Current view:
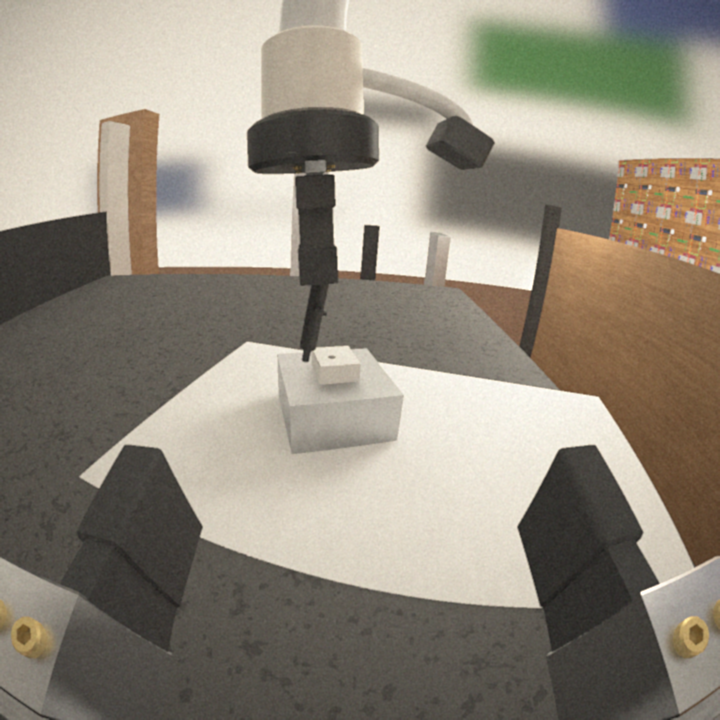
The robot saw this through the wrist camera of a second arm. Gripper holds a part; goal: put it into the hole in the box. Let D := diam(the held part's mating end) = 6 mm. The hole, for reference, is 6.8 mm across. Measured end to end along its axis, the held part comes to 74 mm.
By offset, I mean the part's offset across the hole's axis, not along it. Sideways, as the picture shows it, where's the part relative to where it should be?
Too far left

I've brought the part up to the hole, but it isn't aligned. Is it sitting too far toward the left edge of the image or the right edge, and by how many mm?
The left edge, 20 mm

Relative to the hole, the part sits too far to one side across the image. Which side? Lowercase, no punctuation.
left

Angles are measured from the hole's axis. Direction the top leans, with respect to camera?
Toward the camera.

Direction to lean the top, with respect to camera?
Away from the camera.

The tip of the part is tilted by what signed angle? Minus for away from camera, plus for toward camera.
-6°

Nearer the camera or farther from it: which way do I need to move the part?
Farther from it.

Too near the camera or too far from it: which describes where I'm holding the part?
Too near the camera.

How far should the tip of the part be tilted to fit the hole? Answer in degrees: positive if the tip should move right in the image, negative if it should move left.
+9°
